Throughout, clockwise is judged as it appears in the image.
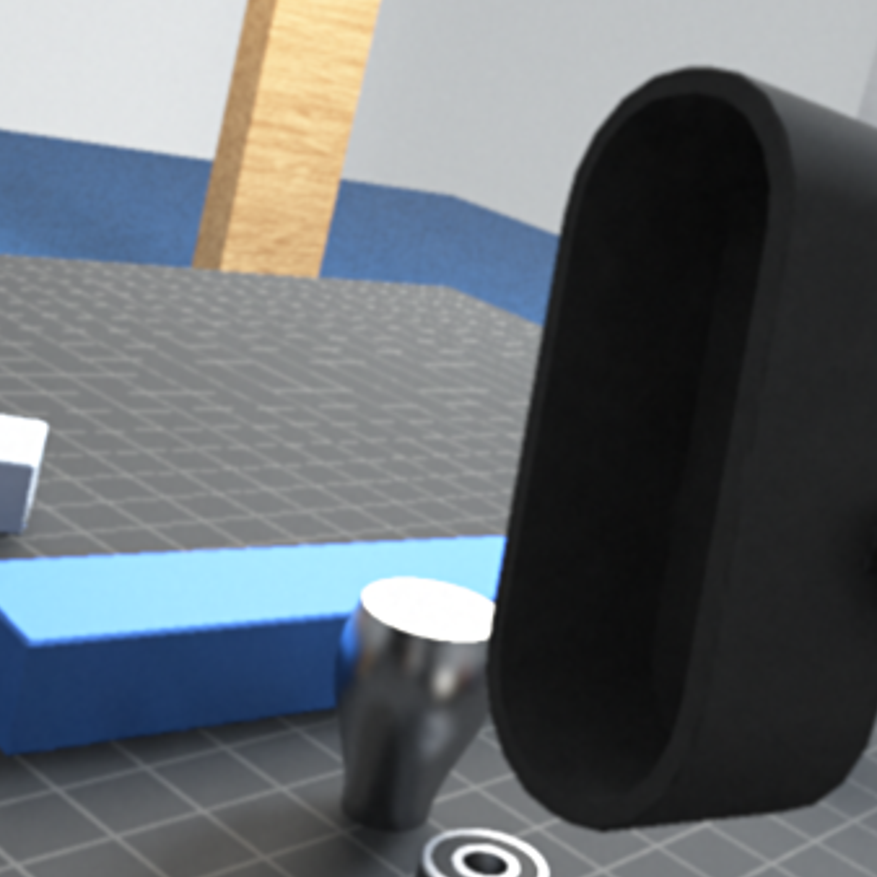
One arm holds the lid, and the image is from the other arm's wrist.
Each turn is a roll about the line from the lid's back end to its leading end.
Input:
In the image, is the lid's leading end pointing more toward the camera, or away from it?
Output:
toward

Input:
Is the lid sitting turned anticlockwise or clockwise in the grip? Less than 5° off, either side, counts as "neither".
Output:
anticlockwise

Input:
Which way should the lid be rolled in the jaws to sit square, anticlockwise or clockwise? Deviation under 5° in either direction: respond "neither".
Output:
clockwise
